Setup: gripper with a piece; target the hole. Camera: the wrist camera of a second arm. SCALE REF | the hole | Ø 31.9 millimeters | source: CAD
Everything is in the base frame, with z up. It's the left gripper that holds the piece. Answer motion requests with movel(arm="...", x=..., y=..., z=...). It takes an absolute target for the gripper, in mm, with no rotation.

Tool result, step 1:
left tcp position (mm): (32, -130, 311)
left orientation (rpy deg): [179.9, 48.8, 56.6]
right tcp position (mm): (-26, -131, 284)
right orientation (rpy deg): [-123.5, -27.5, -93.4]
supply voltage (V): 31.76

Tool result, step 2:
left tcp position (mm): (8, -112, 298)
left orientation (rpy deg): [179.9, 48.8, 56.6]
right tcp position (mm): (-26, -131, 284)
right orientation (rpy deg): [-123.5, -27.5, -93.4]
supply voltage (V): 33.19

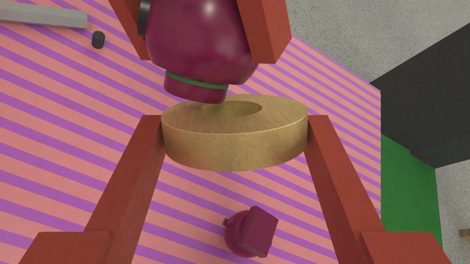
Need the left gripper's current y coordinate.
-112 mm
